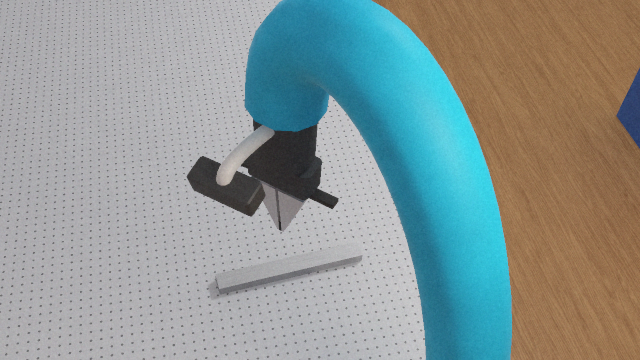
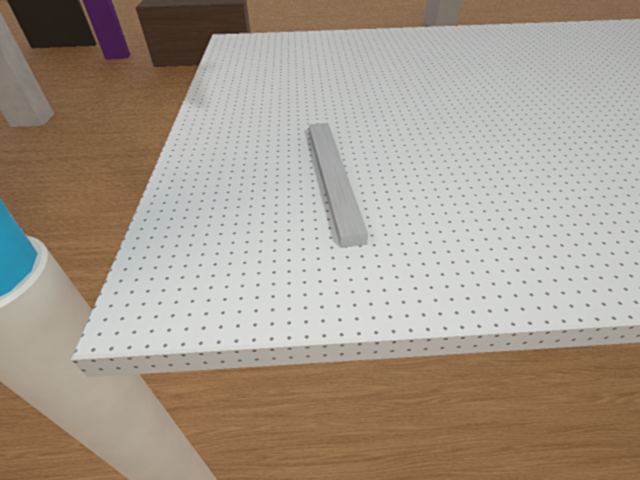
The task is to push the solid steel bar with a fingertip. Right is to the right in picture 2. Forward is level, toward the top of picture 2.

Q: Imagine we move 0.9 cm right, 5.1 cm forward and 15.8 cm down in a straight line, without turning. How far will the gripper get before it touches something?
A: All the way
